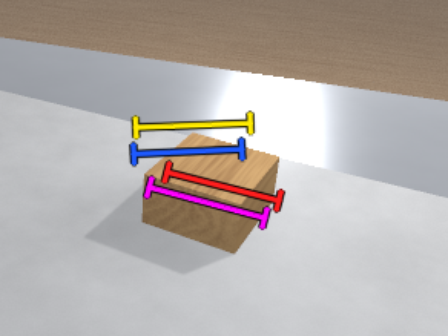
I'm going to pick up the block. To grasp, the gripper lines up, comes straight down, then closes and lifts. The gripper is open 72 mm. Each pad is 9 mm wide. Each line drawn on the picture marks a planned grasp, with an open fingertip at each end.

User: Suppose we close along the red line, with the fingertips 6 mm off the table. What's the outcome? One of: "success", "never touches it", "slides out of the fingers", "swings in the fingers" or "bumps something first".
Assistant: success
